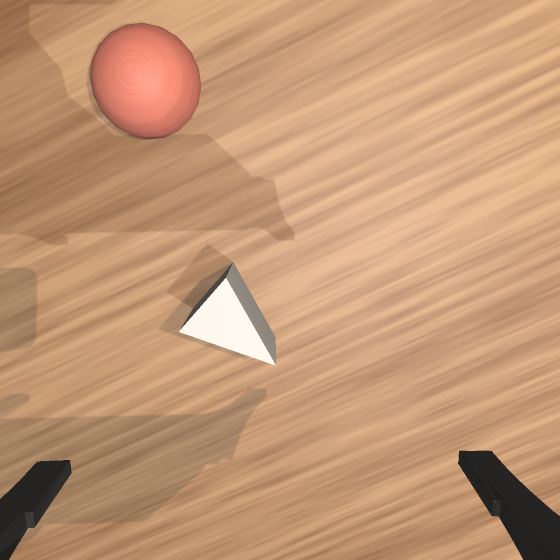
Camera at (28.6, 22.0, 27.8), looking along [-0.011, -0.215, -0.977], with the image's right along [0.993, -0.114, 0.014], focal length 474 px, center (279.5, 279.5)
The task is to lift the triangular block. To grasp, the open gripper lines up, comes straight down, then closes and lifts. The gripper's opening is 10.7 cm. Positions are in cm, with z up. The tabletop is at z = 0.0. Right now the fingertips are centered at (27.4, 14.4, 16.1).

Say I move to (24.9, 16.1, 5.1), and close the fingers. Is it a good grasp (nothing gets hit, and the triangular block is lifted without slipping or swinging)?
No.
